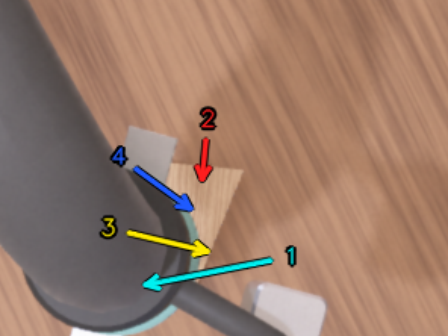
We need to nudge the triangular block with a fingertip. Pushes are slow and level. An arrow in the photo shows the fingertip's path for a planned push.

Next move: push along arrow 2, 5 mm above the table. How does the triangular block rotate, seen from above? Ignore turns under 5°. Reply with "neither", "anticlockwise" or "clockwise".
neither
